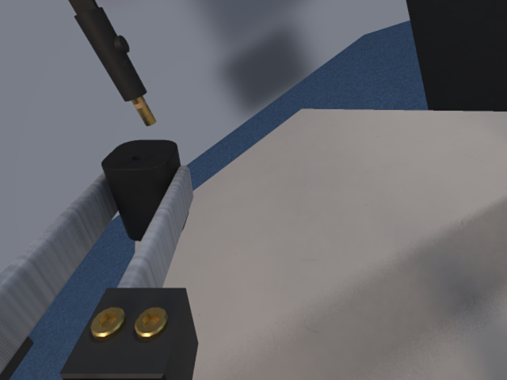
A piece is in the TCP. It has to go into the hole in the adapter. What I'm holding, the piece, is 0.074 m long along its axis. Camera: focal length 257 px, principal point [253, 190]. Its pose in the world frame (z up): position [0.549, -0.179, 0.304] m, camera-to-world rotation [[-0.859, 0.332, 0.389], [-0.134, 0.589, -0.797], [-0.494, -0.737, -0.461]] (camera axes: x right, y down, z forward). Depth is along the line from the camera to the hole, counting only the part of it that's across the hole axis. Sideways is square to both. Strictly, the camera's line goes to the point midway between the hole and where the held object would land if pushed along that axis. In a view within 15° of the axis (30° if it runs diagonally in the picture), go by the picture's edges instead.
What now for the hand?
Tilt the piece's back end 16° to the right, pivoting on its tip. Shift the piece 0.76 cm to the left and 0.24 cm nearer to the camera. Then guide it straight in.
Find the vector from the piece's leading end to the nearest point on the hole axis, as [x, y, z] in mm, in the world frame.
[4.3, 6.0, 2.8]
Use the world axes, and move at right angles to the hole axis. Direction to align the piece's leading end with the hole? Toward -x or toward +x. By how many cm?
0.43 cm +x
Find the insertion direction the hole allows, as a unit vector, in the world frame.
[0.49, 0.04, -0.87]
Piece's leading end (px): [151, 123]
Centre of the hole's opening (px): [138, 157]
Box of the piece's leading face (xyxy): [145, 120, 156, 126]
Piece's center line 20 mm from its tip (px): [120, 68]
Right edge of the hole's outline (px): [144, 156]
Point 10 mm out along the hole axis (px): [131, 132]
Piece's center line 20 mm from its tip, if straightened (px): [137, 65]
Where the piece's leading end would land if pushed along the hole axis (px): [157, 151]
